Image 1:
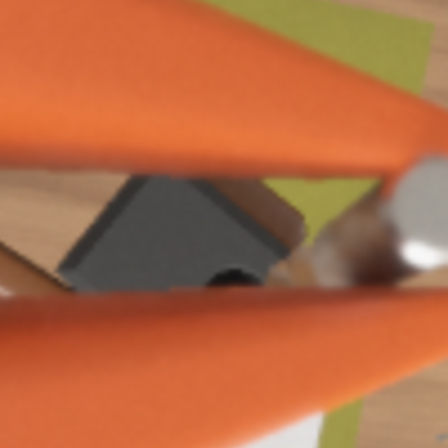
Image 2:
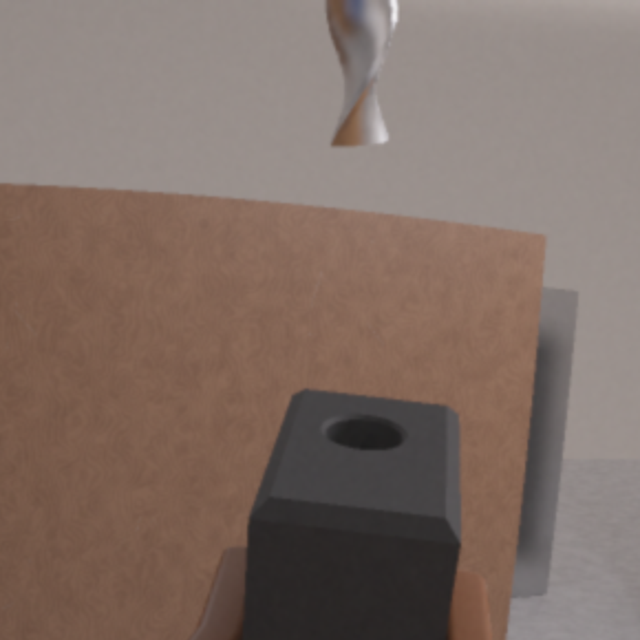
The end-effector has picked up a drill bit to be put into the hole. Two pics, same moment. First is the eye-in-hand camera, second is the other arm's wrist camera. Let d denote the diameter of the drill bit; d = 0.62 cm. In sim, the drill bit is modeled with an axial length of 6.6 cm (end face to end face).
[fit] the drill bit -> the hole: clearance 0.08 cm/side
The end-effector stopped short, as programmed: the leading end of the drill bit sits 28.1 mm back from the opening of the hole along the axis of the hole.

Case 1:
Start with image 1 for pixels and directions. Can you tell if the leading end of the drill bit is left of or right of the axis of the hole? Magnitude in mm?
right, 2.6 mm

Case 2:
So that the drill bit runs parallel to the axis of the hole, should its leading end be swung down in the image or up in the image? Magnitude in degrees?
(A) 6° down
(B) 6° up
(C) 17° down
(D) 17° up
B

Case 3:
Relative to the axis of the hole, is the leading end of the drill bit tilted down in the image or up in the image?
down

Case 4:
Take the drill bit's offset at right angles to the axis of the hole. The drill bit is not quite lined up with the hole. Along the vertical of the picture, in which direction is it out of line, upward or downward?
Upward

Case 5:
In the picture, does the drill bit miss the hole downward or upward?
It misses upward in the picture.

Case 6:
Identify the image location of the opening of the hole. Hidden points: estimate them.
(234, 304)

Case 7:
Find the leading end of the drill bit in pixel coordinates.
(291, 294)

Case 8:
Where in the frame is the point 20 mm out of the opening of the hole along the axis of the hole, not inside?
(253, 313)

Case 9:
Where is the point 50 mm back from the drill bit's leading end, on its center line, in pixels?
(385, 237)

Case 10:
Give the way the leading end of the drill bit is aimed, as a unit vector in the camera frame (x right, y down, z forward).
[-0.20, 0.11, 0.97]

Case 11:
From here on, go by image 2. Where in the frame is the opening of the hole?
(364, 431)

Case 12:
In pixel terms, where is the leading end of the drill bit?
(359, 142)

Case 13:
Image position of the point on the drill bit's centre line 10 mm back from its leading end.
(360, 33)

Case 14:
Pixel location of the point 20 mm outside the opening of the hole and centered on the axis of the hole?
(386, 233)

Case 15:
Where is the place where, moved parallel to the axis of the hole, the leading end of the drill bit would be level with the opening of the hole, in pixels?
(332, 424)

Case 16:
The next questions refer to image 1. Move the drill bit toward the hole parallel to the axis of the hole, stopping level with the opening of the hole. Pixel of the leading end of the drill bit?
(259, 285)
